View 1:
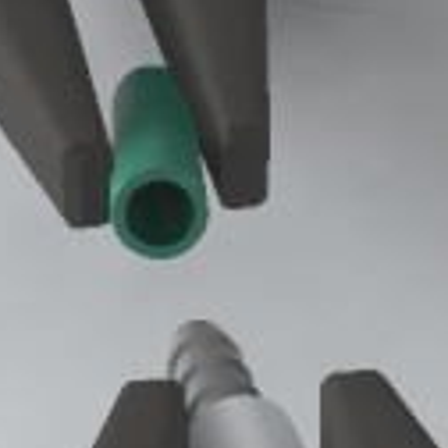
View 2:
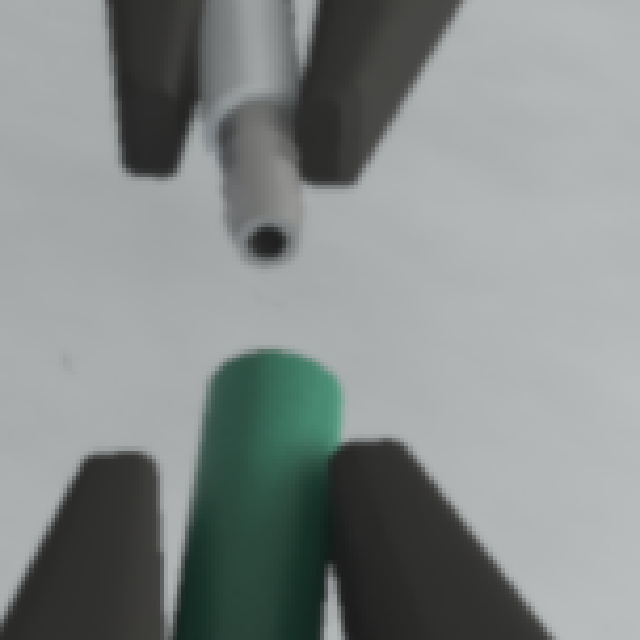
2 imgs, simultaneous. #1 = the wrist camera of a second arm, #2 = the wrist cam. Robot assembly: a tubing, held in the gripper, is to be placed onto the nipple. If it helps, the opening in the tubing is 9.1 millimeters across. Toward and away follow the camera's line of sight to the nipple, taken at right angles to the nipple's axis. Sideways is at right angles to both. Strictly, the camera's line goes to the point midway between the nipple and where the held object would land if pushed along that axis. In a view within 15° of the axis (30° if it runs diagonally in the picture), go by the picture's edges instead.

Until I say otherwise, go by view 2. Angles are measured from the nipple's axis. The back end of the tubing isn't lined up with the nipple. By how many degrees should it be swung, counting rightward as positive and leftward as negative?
+9°
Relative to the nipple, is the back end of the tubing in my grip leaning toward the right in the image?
No
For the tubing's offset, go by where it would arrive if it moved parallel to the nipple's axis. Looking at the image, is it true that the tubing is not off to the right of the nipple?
Yes
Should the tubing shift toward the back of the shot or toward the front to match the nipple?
Toward the back
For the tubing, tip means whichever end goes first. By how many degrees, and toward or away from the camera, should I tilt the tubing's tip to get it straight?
6 degrees, away from the camera.
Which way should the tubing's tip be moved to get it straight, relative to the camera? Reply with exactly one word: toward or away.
away
